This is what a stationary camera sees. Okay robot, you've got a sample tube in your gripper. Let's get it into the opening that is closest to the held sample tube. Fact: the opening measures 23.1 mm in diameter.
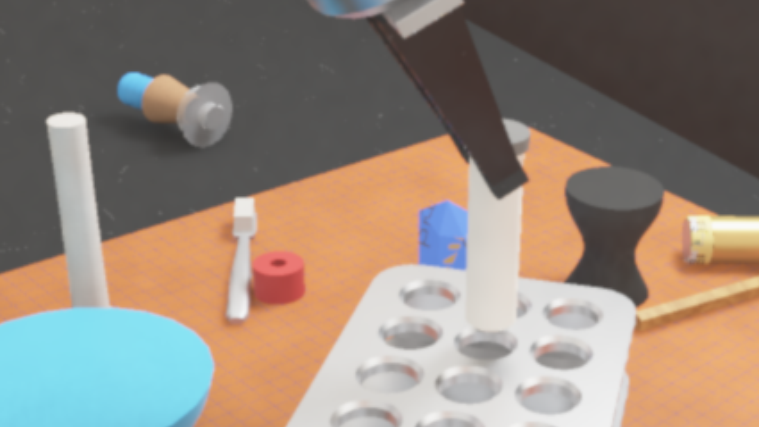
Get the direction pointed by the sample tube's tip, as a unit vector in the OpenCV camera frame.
[-0.10, 0.88, 0.47]

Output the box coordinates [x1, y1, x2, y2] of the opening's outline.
[458, 328, 513, 357]

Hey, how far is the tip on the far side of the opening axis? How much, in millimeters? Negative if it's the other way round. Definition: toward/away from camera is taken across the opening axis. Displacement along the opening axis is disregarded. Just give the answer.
-1.6

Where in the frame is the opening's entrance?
(485, 342)

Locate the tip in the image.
(490, 319)

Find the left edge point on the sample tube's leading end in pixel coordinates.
(467, 318)

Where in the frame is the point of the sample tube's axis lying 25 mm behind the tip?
(492, 266)

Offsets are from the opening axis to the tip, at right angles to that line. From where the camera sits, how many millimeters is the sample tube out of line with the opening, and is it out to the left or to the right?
1.6 mm, to the right

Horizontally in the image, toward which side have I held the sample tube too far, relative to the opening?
The right.

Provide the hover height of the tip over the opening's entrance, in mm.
12.4 mm

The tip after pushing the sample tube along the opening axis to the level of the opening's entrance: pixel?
(489, 344)

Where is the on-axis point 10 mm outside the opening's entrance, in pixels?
(486, 322)
